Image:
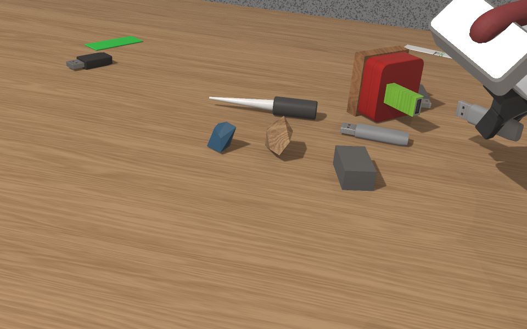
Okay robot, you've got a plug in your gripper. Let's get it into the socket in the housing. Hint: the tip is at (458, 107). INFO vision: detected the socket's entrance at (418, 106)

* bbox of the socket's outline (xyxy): [414, 98, 421, 114]
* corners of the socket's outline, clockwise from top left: (417, 99), (421, 98), (418, 113), (414, 114)
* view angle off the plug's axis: 59.3°
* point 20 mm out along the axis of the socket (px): (437, 115)
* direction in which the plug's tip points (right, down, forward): [-0.61, -0.40, 0.68]
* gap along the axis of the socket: 2.6 cm
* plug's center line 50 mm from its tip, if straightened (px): (513, 132)
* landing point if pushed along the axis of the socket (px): (433, 96)
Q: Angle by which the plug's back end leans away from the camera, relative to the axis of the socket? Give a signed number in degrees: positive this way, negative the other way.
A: 2.7
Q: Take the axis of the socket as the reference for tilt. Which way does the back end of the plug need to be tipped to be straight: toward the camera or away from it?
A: The back end needs to be tipped toward the camera.
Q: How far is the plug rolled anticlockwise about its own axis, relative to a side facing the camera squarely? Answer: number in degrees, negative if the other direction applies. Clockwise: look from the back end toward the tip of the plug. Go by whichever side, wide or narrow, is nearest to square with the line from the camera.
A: 23.9
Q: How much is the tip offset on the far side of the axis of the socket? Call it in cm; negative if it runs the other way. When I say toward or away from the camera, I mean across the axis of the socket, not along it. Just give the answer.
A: 1.2
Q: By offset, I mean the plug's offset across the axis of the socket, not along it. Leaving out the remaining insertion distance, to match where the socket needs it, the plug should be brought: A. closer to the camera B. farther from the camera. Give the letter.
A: A
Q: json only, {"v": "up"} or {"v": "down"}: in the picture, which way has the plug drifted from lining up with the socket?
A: {"v": "up"}
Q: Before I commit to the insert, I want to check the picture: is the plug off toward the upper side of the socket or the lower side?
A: It's off toward the upper side in the picture.
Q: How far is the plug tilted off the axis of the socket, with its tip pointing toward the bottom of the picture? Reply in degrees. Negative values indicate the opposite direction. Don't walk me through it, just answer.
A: 1.4
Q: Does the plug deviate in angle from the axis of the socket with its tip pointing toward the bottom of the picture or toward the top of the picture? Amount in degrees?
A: down, 1.4°
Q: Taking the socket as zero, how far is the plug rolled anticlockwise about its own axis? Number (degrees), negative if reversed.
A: 0.9
